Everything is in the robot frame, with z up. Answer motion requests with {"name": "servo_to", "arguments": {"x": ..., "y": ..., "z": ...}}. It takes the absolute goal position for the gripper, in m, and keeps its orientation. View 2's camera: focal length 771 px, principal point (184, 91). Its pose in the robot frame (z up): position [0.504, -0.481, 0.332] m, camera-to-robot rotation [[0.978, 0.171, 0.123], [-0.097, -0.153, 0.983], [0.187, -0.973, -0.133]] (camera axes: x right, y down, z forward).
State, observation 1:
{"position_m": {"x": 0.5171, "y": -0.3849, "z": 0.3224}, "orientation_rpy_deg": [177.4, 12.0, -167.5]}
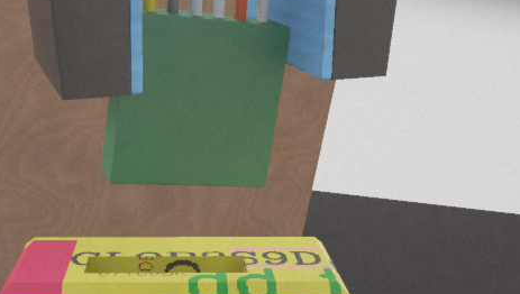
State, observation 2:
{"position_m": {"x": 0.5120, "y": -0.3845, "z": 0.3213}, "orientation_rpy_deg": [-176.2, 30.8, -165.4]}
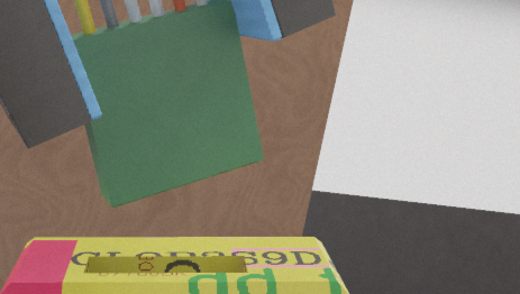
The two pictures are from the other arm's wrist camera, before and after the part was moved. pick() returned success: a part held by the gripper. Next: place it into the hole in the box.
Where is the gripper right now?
{"x": 0.5120, "y": -0.3845, "z": 0.3213}
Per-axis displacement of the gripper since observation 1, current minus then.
{"x": -0.0051, "y": 0.0004, "z": -0.0011}
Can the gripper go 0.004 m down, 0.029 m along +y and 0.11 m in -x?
{"name": "servo_to", "arguments": {"x": 0.4020, "y": -0.3555, "z": 0.3173}}
